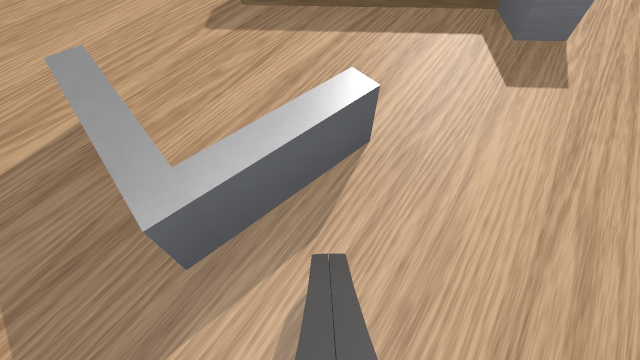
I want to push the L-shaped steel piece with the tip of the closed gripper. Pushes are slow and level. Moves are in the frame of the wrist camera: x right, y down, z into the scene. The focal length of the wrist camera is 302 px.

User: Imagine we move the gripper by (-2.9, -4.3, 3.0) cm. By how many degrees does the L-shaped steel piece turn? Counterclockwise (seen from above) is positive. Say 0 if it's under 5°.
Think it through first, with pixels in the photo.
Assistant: The push goes from (328, 261) to (259, 142).
In the photo, it goes mostly up.
The center of mass is at (196, 147). Projected to the push's height, it's at (203, 161).
The push's line passes right of the center of mass.
Pushing up, right of the center of mass, turns it counterclockwise.
Answer: 17

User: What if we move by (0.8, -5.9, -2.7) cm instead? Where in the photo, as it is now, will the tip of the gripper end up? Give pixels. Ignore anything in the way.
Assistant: (363, 41)
